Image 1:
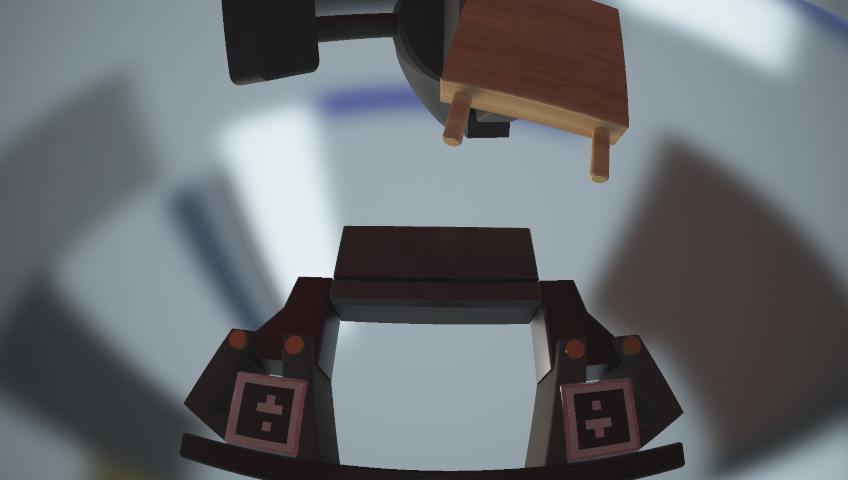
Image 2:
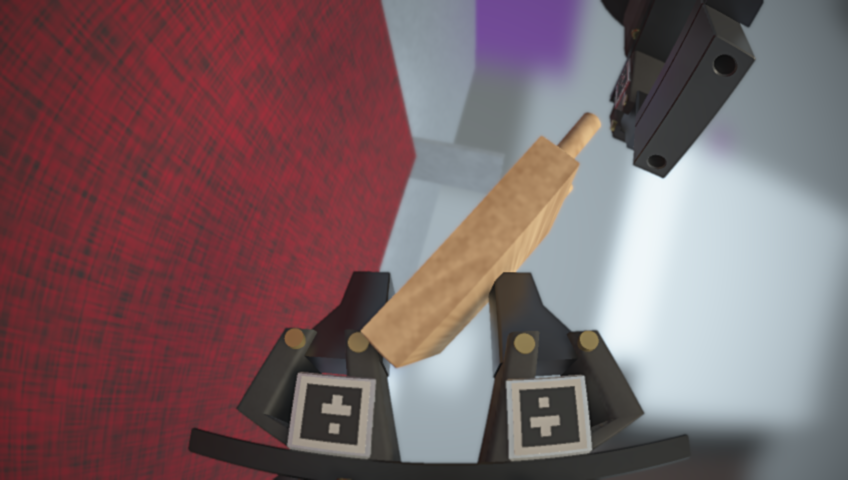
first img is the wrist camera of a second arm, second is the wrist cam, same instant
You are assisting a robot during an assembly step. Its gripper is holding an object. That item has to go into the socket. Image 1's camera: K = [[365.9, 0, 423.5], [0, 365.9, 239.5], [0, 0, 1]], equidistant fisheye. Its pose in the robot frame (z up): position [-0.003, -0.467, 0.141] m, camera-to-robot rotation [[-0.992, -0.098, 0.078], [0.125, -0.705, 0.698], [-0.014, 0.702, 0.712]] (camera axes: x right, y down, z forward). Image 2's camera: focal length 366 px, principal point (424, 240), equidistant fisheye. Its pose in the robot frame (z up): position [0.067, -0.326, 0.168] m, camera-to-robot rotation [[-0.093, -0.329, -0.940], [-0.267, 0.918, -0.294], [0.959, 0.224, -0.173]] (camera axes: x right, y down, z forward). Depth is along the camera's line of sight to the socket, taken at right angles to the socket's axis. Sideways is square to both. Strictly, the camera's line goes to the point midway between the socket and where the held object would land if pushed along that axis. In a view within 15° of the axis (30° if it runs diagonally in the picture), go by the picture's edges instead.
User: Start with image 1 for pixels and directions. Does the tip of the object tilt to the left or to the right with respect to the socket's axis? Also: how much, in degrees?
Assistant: 16° left
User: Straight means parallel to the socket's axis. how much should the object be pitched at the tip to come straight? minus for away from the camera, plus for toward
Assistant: +20°
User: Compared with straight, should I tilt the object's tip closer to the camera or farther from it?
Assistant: Closer to the camera.
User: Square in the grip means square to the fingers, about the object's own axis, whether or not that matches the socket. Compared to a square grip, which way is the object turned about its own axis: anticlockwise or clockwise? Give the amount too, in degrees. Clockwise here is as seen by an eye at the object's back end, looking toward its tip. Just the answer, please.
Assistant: 12° anticlockwise
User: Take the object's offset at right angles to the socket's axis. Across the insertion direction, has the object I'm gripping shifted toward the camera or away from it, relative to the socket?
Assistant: It has shifted toward the camera.
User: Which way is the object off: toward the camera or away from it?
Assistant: Toward the camera, 20 mm.
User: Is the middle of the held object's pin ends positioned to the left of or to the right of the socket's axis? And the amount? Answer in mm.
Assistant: 26 mm right
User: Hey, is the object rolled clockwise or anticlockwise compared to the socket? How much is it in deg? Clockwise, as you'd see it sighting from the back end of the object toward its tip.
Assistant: 3° anticlockwise
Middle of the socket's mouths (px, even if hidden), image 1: (436, 239)
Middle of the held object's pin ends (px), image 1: (527, 159)
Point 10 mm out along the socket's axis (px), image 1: (436, 213)
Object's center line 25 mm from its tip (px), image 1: (537, 87)
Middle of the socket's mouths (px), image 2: (688, 119)
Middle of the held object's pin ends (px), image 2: (579, 156)
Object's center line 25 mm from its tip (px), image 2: (526, 218)
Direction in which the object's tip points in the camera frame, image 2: [0.68, -0.73, 0.05]
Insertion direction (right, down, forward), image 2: [0.39, -0.85, 0.36]
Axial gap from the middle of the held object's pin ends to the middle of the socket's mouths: 7 mm
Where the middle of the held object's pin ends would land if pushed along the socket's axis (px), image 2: (582, 139)
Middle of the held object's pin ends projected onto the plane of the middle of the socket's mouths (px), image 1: (532, 178)
